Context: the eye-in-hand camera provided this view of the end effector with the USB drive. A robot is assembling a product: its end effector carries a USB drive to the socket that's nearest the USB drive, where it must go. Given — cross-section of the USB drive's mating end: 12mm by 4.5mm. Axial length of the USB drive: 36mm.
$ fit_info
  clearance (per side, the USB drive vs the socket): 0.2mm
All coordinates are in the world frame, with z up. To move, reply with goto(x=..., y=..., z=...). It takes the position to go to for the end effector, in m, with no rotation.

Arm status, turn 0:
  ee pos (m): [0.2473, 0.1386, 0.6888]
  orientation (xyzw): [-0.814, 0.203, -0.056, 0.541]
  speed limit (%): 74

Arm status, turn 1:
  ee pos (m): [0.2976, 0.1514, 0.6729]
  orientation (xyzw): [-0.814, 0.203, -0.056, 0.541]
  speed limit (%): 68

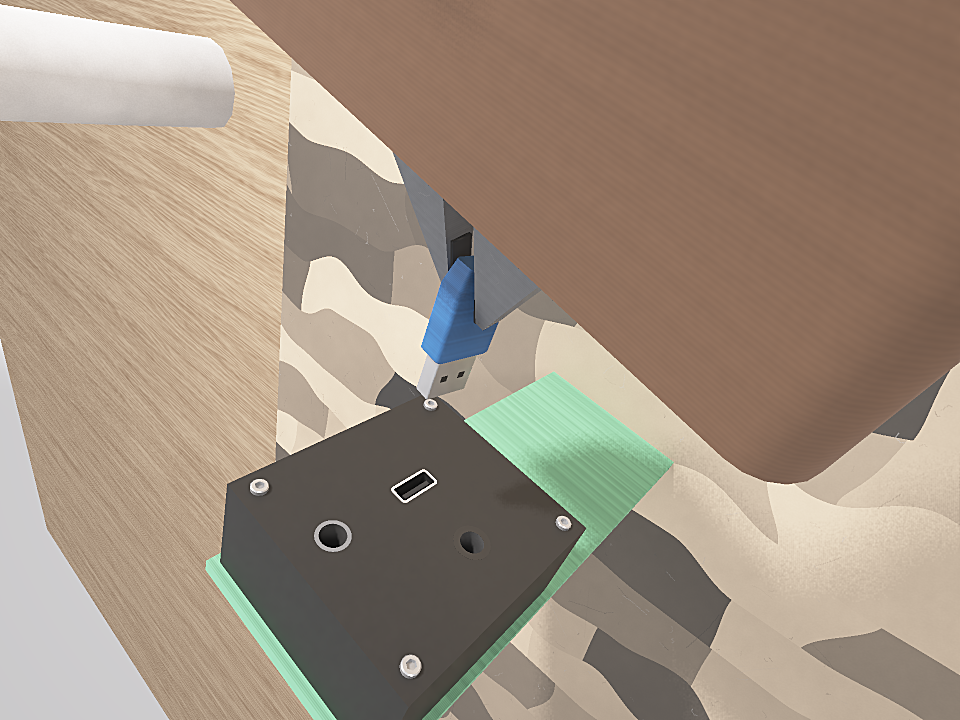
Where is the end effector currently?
[0.2976, 0.1514, 0.6729]

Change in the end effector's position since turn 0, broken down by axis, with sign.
[0.0503, 0.0128, -0.0159]

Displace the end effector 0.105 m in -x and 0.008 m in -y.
goto(x=0.1926, y=0.1434, z=0.6729)
